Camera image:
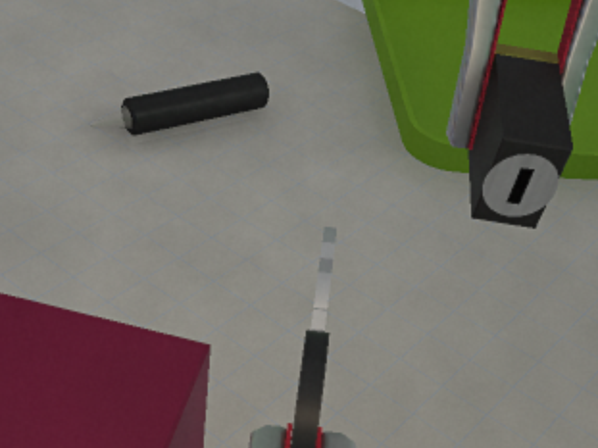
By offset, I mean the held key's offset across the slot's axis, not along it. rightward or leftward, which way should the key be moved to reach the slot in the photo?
rightward

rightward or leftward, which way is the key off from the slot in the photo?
leftward

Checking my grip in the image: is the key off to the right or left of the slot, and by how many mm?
Left, 31.2 mm

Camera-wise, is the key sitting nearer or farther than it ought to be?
nearer

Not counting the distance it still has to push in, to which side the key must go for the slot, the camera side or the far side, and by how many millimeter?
To the far side, 10.8 mm.
